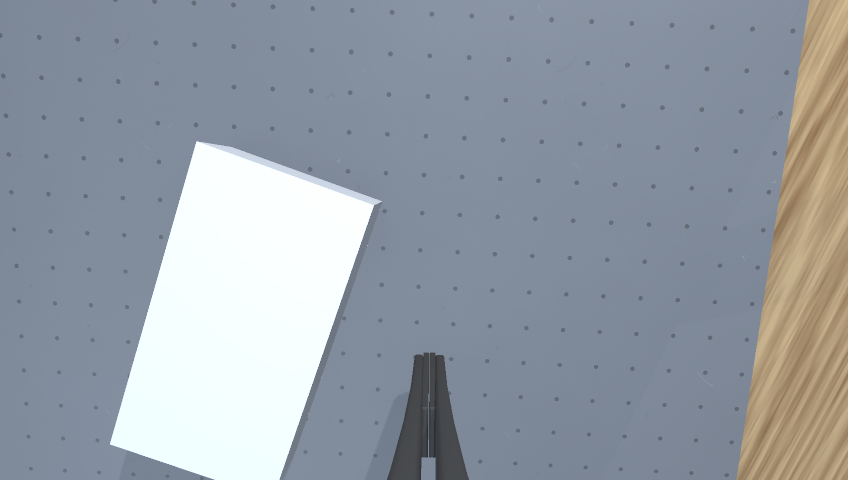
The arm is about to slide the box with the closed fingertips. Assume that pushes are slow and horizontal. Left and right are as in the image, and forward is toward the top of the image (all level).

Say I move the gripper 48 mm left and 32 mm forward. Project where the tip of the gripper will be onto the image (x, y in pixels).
[285, 281]

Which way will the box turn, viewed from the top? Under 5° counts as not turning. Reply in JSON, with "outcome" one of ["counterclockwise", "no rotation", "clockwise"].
{"outcome": "counterclockwise"}
